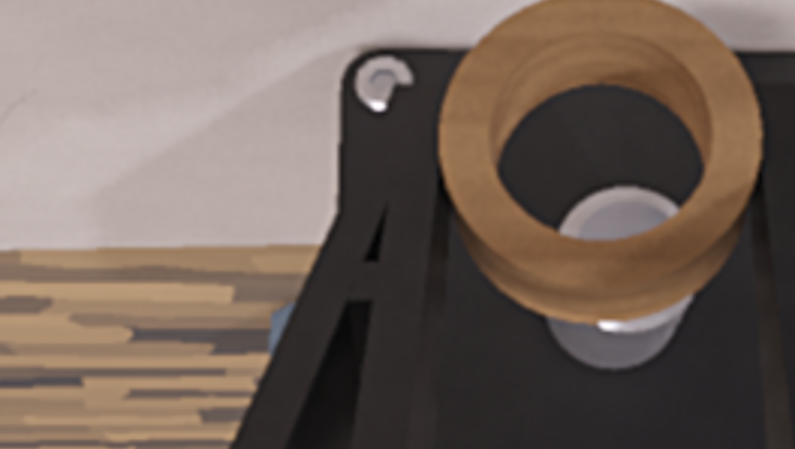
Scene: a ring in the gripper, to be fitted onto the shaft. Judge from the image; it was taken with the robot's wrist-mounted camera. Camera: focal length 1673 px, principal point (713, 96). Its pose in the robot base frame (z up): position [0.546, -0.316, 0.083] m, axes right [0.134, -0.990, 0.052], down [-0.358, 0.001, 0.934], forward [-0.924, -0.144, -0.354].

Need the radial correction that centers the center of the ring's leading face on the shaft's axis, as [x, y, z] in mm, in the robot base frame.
[-0.1, -6.5, -4.8]
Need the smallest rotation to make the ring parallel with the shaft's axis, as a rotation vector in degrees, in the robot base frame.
[0, -2, -5]
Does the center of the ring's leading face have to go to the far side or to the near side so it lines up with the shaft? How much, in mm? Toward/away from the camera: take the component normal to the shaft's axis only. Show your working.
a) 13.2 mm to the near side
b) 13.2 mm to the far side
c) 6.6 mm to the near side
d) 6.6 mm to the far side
Leading end at (601, 179), shaft at (630, 253)
Gap along the axis ≈ 40.1 mm
Pushed straight on, it lands at (570, 297)
Its miss has a component of 60.0 px to the near side
Scale that way ≈ 9.1 px/mm
Offset = 60.0 / 9.1 = 6.6 mm
=> d
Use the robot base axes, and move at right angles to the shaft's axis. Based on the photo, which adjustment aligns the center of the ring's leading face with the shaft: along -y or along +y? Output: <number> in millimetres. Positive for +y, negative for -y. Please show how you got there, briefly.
Move right ≈ 4.7 mm, along [-0.01, -0.95, 0.32]
Move to the far side ≈ 6.6 mm, along [0.00, -0.32, -0.95]
y: 4.7 × -0.95 + 6.6 × -0.32 = -6.6 mm
=> -6.6
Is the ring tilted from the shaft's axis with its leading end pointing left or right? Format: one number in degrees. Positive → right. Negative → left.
5
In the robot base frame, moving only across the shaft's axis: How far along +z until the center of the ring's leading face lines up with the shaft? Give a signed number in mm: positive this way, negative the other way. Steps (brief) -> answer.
Move right ≈ 4.7 mm, along [-0.01, -0.95, 0.32]
Move to the far side ≈ 6.6 mm, along [0.00, -0.32, -0.95]
z: 4.7 × 0.32 + 6.6 × -0.95 = -4.8 mm
=> -4.8
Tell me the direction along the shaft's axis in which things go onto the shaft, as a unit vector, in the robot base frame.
[-1.00, 0.01, 0.00]
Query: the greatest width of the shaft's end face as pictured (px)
112
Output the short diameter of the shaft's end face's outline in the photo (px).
107
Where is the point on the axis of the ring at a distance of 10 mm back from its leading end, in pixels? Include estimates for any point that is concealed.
(601, 135)
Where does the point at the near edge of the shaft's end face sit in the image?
(614, 305)
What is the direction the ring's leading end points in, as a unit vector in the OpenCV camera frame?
[-0.06, 0.39, 0.92]
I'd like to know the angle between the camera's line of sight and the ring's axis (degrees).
20
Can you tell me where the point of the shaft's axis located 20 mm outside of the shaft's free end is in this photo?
(650, 197)
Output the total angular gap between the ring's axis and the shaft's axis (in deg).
5
